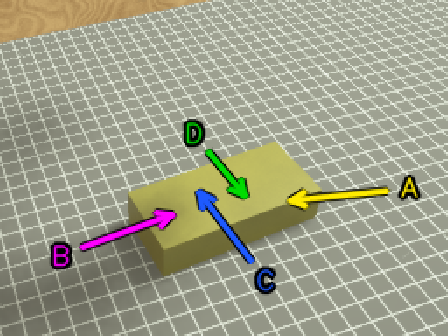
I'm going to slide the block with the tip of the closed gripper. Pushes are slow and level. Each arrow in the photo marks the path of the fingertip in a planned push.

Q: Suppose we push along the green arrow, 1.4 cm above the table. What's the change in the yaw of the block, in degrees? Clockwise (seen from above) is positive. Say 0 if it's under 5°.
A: 27
